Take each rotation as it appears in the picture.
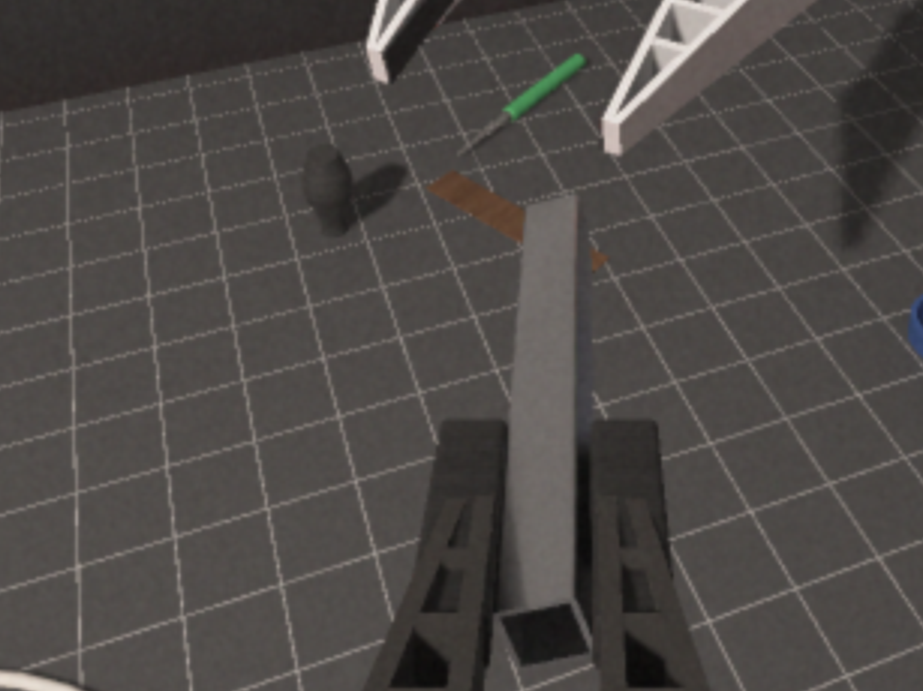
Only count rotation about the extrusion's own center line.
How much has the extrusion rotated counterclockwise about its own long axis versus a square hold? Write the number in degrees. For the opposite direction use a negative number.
+16
